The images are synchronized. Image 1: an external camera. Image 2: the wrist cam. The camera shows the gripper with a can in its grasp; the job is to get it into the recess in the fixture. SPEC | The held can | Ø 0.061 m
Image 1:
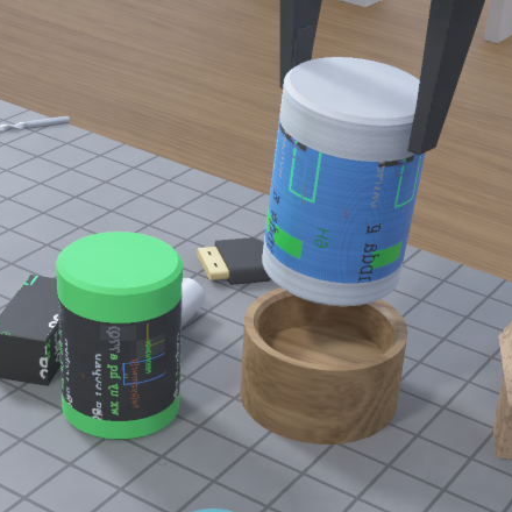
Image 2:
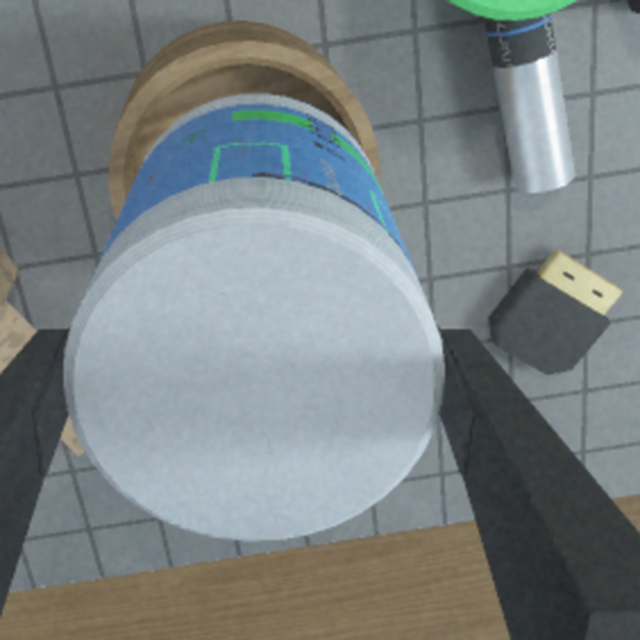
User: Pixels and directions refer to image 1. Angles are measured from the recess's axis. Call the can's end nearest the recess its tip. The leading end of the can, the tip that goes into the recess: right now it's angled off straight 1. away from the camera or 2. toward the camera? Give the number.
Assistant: 1
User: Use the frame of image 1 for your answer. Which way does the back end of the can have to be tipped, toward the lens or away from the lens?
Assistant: Away from the lens
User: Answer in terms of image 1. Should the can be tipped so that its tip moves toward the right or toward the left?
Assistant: Its tip should move toward the right.
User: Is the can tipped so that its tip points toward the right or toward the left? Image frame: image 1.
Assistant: Its tip points toward the left.
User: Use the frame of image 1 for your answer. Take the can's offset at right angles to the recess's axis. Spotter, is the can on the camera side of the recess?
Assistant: No
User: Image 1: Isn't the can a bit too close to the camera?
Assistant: No
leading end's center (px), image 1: (330, 269)
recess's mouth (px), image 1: (326, 324)
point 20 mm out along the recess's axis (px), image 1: (330, 286)
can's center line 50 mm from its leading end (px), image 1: (347, 168)
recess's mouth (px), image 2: (245, 182)
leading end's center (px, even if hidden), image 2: (256, 218)
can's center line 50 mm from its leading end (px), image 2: (255, 301)
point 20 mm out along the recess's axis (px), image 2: (249, 205)
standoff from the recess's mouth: 27.6 mm
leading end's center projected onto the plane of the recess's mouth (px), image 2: (249, 184)
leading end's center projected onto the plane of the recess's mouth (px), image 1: (325, 322)
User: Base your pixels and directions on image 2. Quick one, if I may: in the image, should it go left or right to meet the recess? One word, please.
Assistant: left
